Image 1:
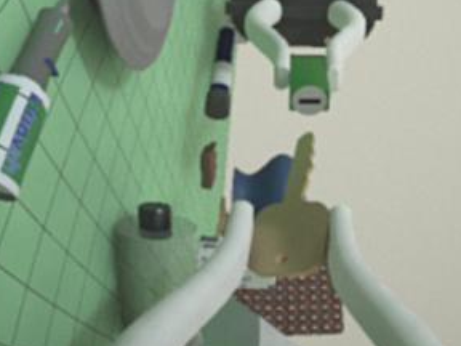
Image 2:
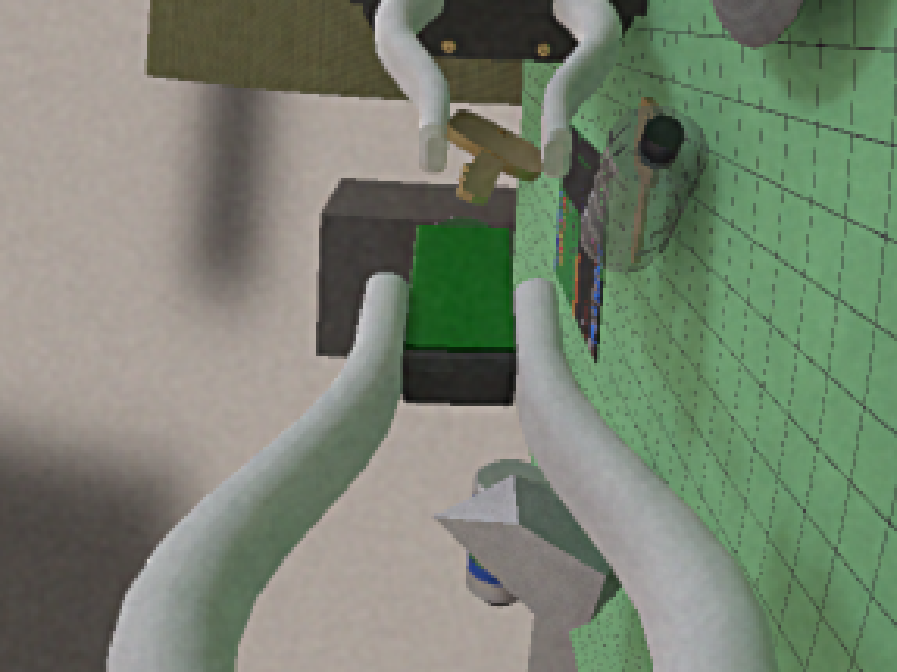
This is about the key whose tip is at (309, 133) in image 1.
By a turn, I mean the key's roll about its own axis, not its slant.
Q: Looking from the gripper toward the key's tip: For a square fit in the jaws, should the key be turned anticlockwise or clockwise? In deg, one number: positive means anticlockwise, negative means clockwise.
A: -26
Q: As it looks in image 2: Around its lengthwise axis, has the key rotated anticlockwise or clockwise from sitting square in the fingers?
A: Clockwise
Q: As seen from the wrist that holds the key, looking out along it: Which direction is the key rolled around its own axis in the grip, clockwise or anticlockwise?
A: Anticlockwise
